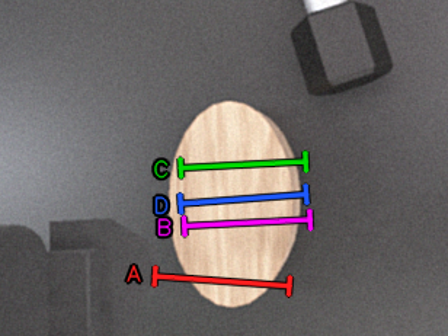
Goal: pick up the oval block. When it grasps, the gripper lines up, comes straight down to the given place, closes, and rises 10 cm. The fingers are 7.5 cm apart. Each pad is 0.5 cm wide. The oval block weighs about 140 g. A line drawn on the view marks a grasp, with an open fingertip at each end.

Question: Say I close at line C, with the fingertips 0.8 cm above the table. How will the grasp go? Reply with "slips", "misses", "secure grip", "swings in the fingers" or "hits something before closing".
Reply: secure grip
